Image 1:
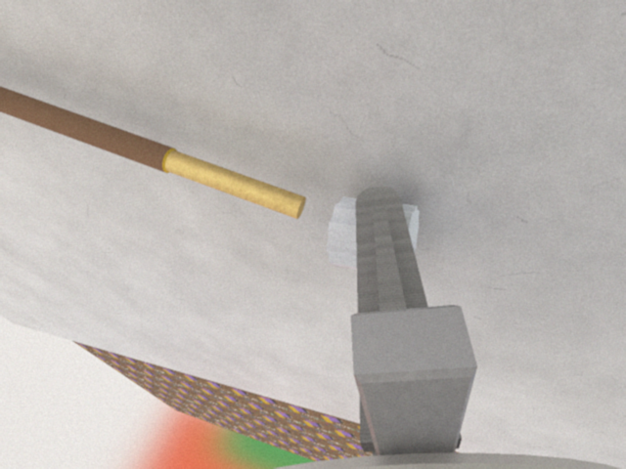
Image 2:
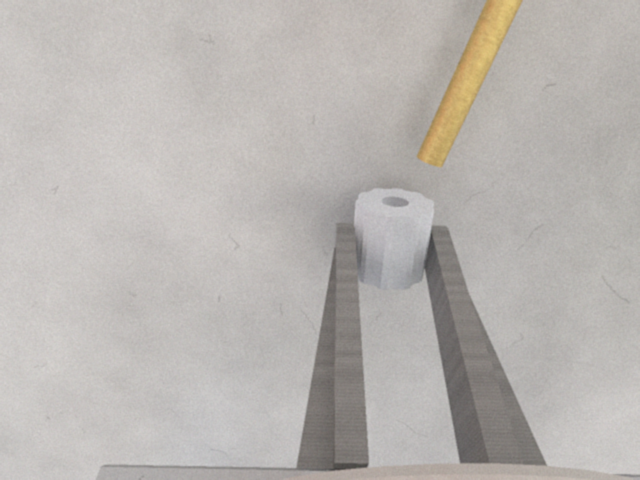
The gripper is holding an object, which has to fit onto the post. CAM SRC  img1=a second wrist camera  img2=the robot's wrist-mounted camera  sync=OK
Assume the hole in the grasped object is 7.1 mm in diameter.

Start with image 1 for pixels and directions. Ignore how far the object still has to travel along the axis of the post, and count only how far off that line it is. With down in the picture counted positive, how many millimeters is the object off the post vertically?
2.7 mm

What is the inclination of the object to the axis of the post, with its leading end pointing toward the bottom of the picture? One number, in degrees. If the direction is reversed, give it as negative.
11

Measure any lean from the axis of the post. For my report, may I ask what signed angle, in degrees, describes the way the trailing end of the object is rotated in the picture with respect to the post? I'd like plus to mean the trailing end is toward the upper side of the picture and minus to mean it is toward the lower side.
+11°

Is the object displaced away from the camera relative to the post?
Yes

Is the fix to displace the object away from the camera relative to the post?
No

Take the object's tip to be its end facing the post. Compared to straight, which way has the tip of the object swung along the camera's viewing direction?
Away from the camera

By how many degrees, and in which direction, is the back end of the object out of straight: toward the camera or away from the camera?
13°, toward the camera
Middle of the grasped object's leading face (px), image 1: (339, 231)
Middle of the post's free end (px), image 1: (301, 208)
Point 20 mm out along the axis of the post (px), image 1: (367, 231)
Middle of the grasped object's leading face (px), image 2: (395, 201)
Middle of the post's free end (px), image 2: (429, 161)
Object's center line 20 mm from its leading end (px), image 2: (387, 267)
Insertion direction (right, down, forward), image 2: [0.32, -0.85, -0.43]
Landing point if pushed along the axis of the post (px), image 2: (415, 156)
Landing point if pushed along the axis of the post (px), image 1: (300, 217)

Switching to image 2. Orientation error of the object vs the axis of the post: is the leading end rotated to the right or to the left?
Left

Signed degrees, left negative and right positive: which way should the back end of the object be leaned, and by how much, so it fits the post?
-16°

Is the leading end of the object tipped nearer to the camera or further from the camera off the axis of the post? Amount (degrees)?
Nearer, 6°
